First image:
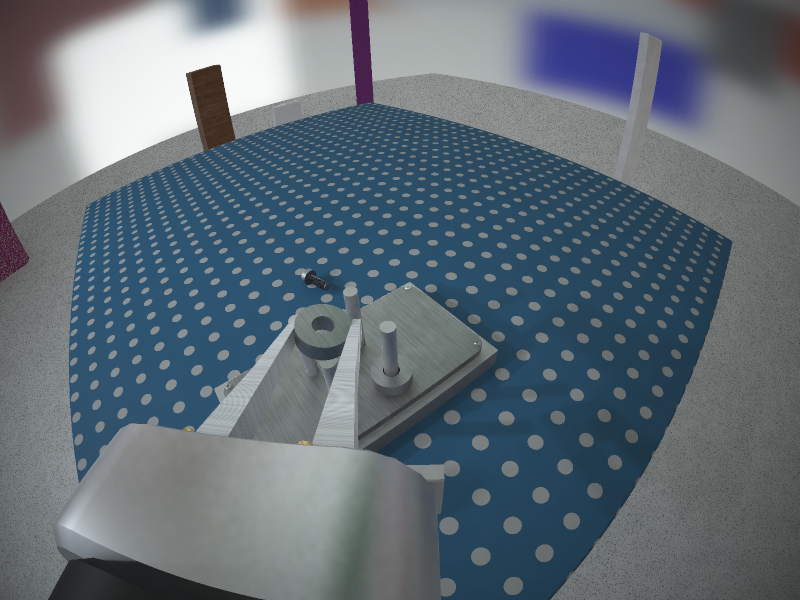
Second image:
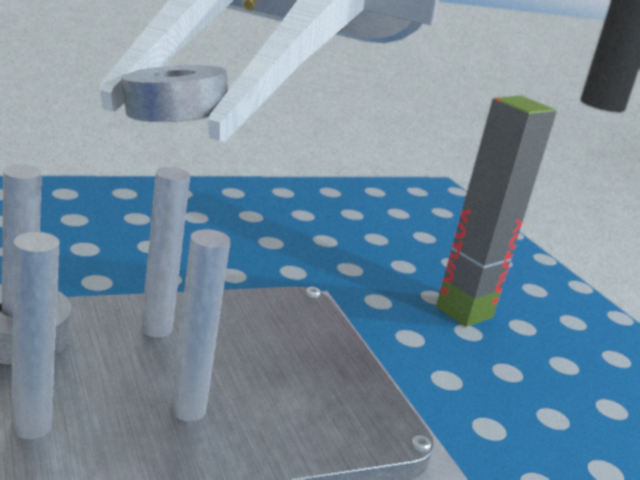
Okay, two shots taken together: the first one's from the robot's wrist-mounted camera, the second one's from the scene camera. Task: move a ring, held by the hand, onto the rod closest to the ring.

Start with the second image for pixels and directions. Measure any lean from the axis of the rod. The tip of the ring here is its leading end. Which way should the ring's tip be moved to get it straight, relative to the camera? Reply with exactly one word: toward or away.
away

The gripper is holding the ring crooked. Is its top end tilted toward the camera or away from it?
away

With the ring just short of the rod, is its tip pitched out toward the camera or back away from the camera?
Out toward the camera

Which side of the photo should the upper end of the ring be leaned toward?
The right.

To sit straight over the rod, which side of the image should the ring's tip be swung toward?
Left
